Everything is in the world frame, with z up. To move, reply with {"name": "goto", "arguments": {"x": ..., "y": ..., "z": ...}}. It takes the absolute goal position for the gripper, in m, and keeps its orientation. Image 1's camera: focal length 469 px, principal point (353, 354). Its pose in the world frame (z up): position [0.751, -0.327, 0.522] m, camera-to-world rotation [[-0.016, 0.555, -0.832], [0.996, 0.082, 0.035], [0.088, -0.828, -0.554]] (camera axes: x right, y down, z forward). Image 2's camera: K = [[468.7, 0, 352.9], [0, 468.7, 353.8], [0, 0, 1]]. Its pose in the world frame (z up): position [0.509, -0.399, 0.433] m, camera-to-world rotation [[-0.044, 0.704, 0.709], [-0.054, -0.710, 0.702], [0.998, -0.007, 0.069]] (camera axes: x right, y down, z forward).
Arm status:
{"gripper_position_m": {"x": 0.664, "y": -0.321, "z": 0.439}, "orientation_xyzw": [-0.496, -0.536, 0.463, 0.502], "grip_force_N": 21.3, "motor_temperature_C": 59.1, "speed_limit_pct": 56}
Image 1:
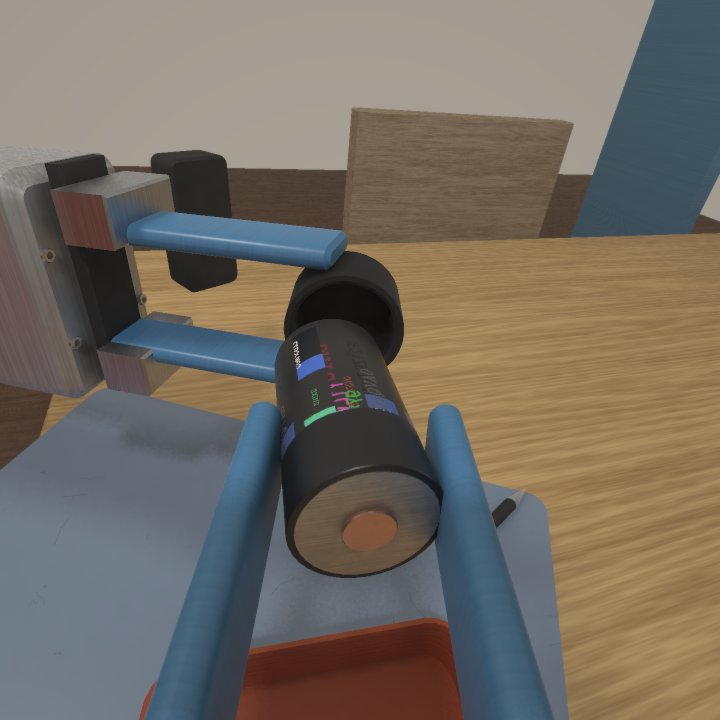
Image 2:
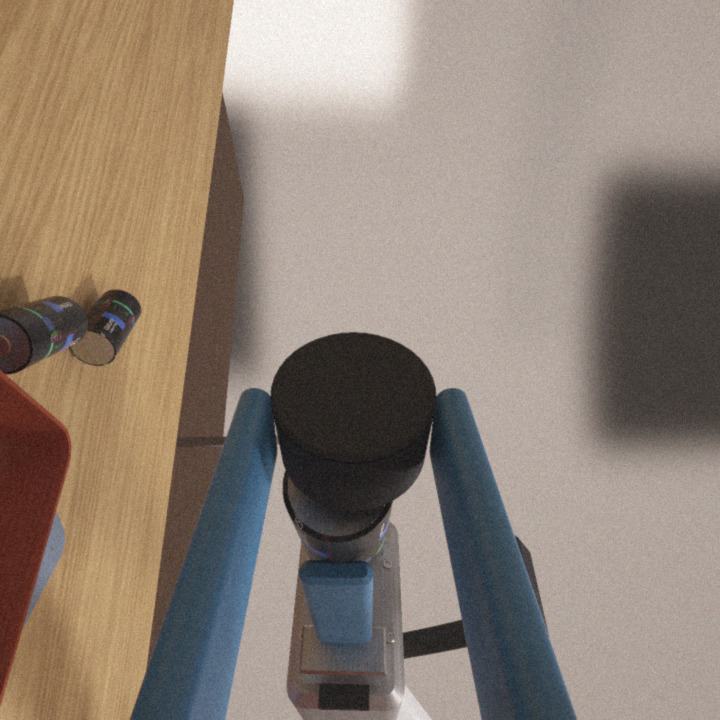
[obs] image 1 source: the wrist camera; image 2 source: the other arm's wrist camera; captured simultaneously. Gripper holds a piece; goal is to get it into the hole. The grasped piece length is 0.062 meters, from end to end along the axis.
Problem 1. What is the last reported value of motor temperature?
59.1 C
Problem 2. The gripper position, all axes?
{"x": 0.664, "y": -0.321, "z": 0.439}
